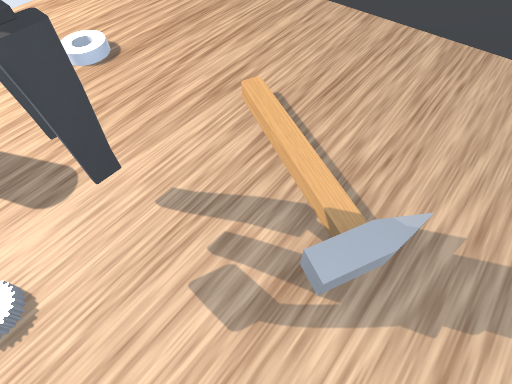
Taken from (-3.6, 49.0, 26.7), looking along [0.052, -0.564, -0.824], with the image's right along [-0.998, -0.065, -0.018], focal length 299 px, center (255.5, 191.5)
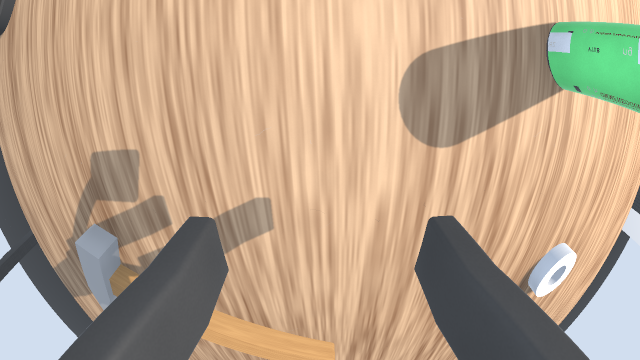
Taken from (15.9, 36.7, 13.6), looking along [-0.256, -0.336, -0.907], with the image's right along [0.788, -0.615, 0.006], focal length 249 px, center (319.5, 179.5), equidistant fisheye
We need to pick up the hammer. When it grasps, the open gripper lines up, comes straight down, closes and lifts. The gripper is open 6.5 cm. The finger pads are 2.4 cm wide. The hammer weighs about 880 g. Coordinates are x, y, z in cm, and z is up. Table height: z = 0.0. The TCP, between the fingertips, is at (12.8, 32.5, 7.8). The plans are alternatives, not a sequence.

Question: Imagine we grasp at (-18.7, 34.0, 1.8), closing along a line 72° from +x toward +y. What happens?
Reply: It slips out of the fingers as they lift.

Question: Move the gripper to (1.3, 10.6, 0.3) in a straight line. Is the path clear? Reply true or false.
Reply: false

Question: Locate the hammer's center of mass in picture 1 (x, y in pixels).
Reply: (350, 235)

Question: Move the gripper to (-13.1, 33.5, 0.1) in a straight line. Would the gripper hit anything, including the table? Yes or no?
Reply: Yes
